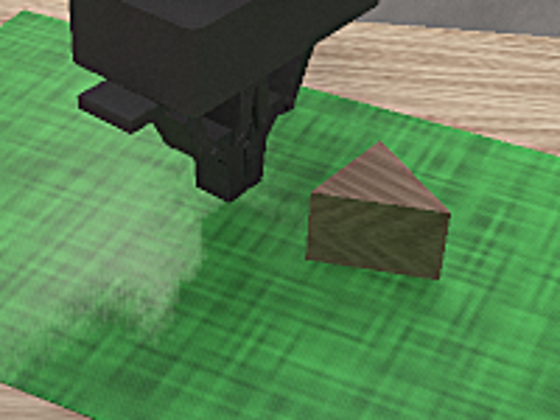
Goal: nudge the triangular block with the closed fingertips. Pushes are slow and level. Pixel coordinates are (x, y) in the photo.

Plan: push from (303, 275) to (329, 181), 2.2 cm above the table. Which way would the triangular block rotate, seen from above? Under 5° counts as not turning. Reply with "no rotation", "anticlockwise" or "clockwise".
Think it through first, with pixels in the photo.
In the photo, it goes mostly up.
The center of mass is at (376, 214). Projected to the push's height, it's at (378, 198).
The push's line passes left of the center of mass.
Pushing up, left of the center of mass, turns it clockwise.
Answer: clockwise
